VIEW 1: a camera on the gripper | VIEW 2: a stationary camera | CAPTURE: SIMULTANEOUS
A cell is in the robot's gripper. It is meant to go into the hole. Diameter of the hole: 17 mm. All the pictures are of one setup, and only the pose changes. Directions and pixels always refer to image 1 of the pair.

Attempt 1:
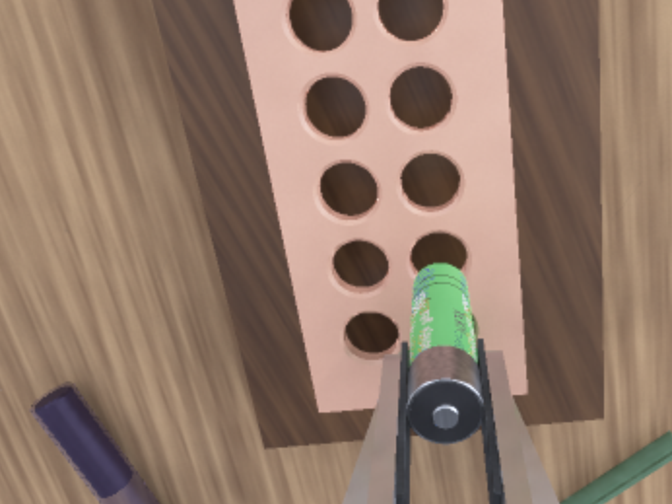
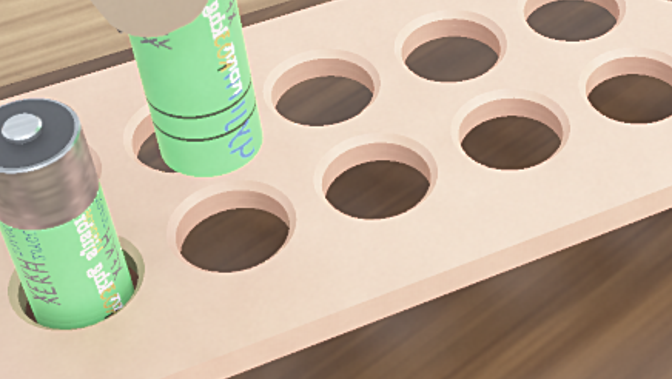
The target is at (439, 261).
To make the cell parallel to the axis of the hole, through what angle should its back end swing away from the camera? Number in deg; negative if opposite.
0
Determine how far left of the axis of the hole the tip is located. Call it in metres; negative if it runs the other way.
0.000
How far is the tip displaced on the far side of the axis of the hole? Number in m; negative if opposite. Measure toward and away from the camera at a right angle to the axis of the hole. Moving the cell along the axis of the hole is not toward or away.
0.000
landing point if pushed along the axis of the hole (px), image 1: (439, 261)

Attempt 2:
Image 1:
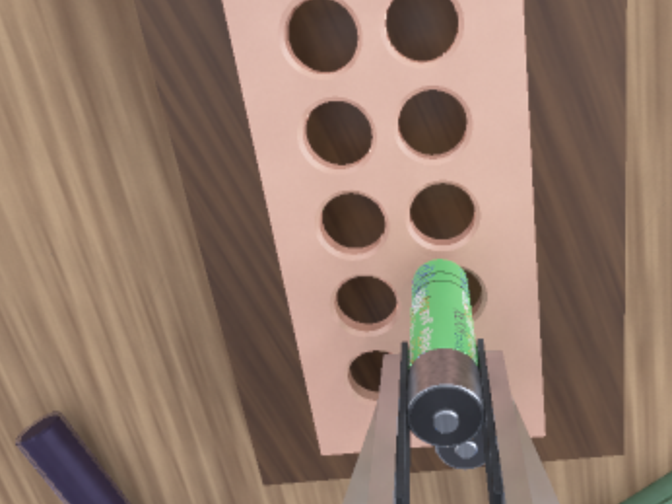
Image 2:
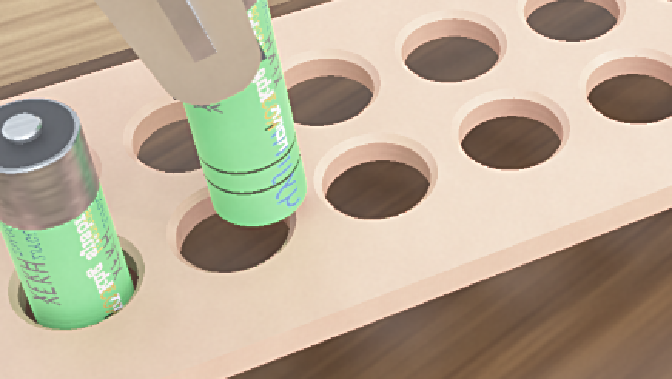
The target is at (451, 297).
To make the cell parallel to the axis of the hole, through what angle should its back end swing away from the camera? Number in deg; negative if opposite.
-2
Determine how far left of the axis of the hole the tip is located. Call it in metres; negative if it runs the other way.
+0.003
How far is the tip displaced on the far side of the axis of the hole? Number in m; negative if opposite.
-0.006
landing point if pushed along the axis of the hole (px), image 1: (439, 279)

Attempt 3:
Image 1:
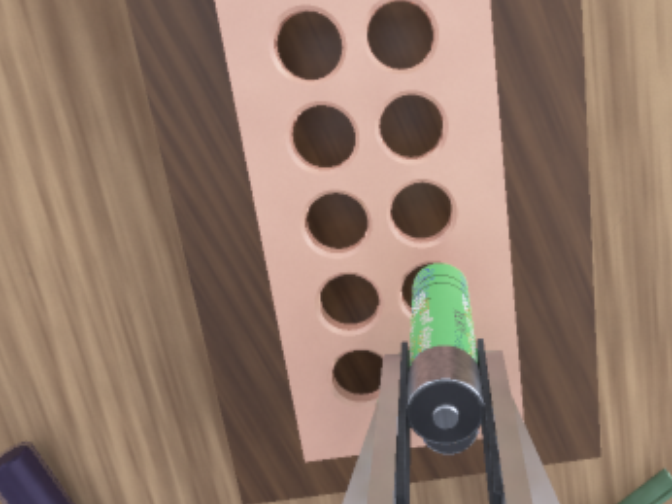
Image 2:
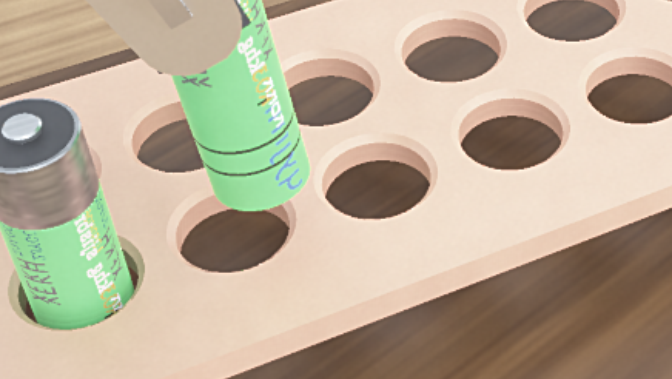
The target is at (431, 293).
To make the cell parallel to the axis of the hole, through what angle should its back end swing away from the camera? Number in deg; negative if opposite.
-4
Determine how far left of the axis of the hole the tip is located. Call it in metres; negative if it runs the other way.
-0.003
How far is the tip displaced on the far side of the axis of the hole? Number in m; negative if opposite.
-0.005
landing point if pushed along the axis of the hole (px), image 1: (437, 274)

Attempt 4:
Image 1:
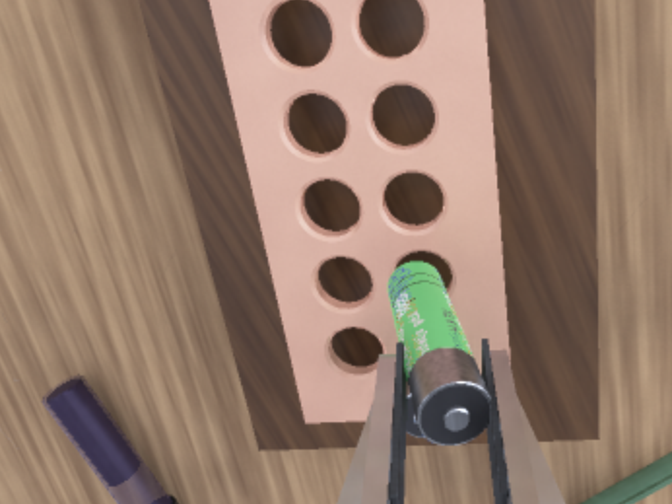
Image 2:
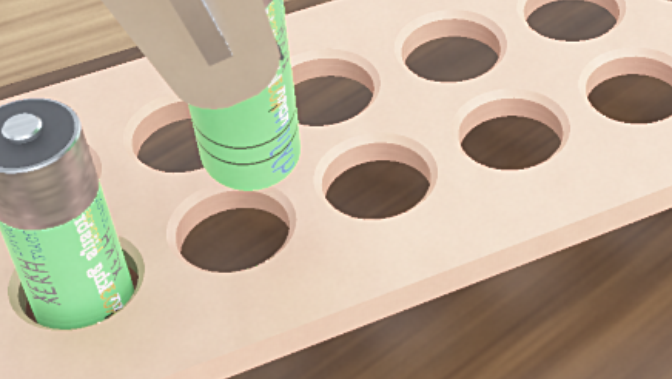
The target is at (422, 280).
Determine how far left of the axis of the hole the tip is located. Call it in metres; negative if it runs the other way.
+0.002
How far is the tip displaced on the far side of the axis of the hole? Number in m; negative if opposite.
-0.005
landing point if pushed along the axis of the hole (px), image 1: (418, 263)

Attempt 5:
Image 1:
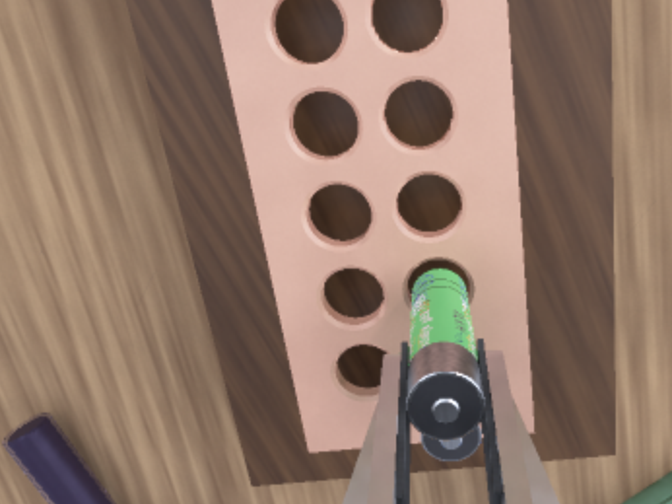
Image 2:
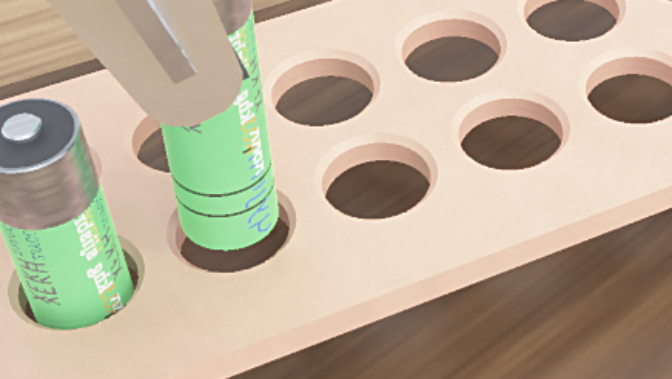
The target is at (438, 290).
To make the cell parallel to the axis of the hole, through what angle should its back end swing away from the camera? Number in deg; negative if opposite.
+3
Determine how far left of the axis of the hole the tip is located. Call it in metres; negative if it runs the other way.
0.000
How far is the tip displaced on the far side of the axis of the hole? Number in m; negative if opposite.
0.000
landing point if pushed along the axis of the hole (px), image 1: (439, 290)

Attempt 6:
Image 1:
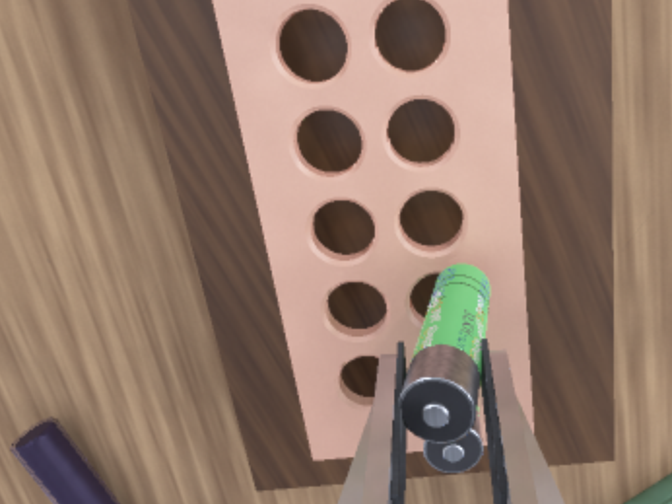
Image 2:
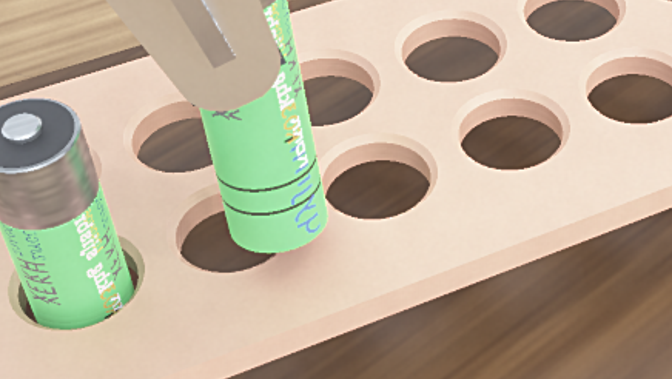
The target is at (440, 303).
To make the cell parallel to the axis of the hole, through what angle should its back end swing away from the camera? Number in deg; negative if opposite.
+1
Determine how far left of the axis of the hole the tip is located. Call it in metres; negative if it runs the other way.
-0.006
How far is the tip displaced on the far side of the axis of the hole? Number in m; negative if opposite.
-0.006
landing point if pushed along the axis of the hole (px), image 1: (462, 281)
